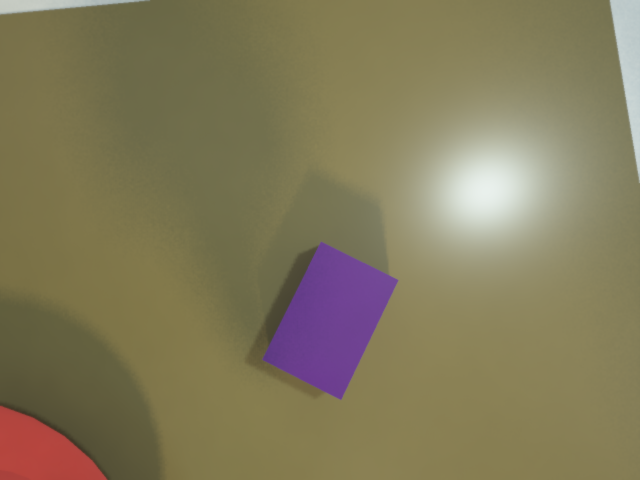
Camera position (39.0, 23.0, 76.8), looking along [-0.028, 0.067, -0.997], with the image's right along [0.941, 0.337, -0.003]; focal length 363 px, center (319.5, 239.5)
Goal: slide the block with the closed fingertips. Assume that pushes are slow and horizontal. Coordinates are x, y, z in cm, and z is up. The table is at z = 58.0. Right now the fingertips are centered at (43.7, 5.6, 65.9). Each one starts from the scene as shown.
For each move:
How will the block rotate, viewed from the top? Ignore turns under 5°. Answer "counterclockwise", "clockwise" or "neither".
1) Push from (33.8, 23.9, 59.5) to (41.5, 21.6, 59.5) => clockwise
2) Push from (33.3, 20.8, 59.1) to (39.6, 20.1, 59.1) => counterclockwise
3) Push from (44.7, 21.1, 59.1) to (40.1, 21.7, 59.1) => counterclockwise
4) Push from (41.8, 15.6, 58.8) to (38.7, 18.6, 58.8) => clockwise
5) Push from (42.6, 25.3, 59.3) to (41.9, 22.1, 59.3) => clockwise
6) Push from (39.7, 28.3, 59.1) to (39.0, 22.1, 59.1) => counterclockwise
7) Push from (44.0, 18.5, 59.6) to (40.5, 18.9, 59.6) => clockwise
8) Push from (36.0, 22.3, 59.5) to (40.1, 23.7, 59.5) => clockwise
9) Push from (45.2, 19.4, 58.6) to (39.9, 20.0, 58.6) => clockwise
